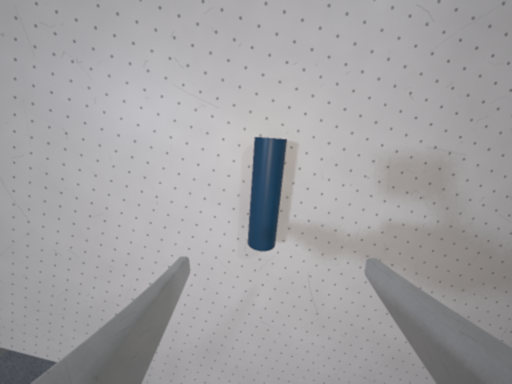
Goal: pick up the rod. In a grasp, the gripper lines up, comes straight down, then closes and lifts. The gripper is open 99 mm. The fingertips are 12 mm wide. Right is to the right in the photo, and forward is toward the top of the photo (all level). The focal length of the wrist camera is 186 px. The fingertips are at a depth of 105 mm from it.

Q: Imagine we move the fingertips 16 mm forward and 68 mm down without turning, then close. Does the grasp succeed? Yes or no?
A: No
